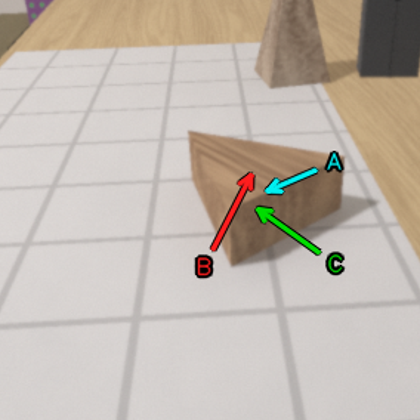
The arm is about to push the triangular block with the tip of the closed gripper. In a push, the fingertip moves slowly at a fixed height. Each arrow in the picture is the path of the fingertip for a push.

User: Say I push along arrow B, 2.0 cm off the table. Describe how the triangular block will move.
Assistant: It slides along with almost no turn.
